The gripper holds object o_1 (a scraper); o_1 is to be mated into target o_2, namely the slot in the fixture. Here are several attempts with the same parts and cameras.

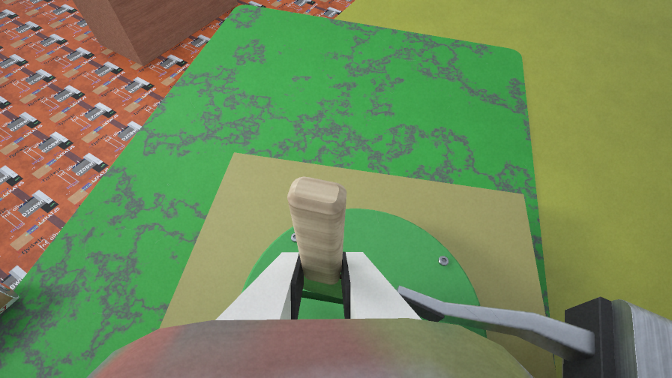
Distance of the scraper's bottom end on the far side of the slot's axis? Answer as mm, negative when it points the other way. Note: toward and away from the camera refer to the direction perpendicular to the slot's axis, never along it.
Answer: -1

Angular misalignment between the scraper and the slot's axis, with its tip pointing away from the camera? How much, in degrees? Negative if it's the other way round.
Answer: 0

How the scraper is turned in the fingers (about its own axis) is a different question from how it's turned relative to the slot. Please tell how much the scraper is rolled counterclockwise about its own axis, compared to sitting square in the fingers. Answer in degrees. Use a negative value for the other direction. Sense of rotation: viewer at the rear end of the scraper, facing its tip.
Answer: -14

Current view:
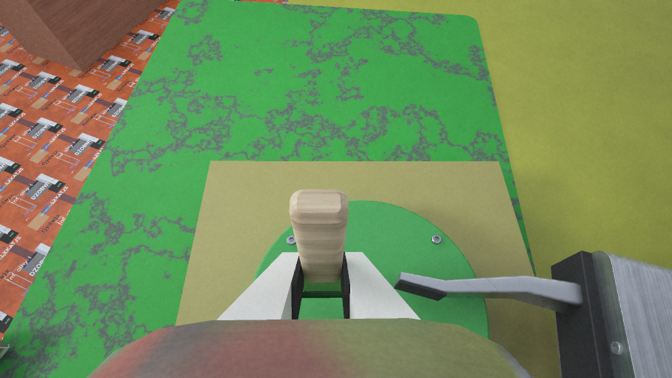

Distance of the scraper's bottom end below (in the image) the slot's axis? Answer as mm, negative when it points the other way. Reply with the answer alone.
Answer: 0

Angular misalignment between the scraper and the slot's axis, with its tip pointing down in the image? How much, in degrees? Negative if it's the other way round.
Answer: 0

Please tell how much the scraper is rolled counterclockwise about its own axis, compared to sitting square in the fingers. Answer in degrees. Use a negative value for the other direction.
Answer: 0

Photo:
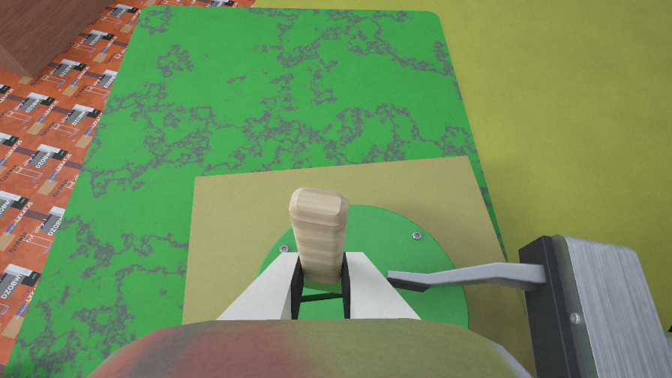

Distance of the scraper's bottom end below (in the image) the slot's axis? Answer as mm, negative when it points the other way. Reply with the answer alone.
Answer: 1

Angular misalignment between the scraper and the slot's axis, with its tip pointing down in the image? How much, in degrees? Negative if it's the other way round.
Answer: 2

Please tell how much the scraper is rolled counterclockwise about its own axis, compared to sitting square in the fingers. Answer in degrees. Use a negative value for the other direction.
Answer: -10

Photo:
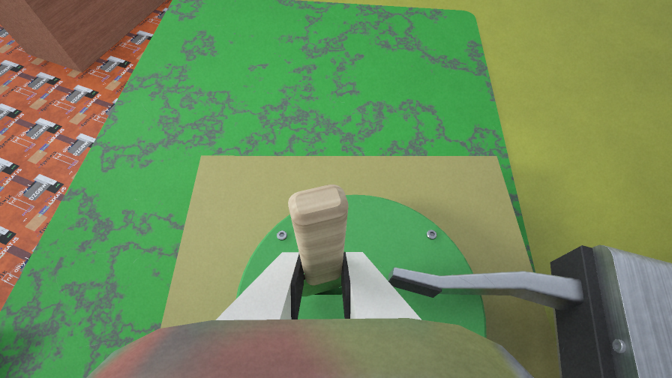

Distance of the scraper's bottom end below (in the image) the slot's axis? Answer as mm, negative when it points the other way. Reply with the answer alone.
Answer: 0

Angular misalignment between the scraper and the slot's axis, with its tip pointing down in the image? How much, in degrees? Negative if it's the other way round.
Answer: 0

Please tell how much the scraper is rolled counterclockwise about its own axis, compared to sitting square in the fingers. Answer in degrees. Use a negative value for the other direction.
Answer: 15

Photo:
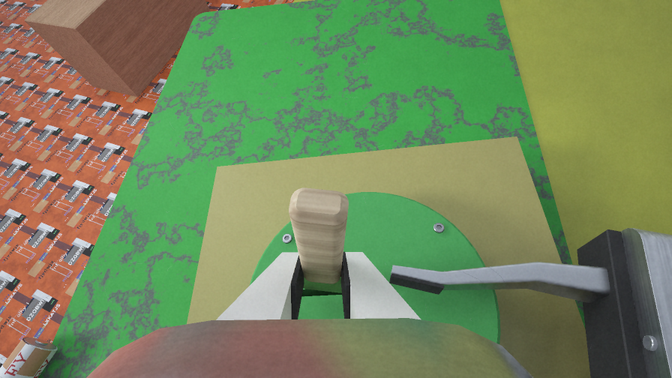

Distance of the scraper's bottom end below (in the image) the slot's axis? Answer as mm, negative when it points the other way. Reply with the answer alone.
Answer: 0

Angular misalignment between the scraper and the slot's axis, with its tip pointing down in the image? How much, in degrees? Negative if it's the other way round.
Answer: 1

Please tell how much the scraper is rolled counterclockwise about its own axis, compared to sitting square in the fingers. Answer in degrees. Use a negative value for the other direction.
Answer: -7
